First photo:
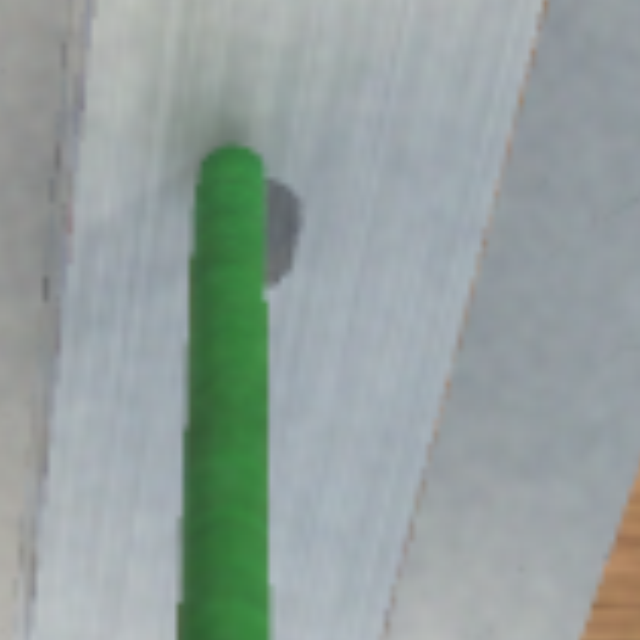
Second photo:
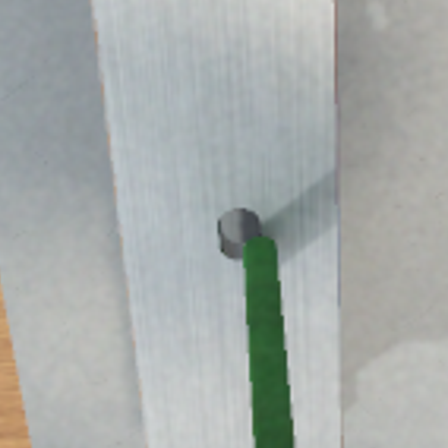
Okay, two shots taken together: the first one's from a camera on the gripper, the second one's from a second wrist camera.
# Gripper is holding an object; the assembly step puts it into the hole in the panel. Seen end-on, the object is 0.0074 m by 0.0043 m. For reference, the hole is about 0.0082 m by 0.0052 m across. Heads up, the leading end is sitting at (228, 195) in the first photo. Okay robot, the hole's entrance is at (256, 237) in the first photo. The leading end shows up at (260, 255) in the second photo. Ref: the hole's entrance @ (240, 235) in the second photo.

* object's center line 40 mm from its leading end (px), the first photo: (223, 584)
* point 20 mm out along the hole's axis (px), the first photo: (279, 426)
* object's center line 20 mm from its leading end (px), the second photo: (269, 387)
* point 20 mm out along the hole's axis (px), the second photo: (234, 359)
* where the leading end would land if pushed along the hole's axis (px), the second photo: (260, 253)
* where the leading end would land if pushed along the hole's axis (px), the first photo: (227, 192)

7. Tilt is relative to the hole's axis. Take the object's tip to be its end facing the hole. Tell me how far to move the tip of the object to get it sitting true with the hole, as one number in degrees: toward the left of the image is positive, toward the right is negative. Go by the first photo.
3°

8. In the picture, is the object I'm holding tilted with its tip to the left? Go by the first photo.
No

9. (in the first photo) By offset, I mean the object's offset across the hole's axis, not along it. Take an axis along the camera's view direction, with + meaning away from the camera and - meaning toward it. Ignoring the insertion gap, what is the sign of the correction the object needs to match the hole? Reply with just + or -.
+

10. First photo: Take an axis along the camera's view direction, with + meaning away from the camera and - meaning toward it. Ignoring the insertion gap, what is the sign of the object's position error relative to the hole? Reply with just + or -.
-

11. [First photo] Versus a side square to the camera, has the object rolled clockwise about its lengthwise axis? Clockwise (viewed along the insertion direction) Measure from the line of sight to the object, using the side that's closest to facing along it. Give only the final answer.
yes

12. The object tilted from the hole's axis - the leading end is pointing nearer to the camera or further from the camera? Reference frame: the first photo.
further
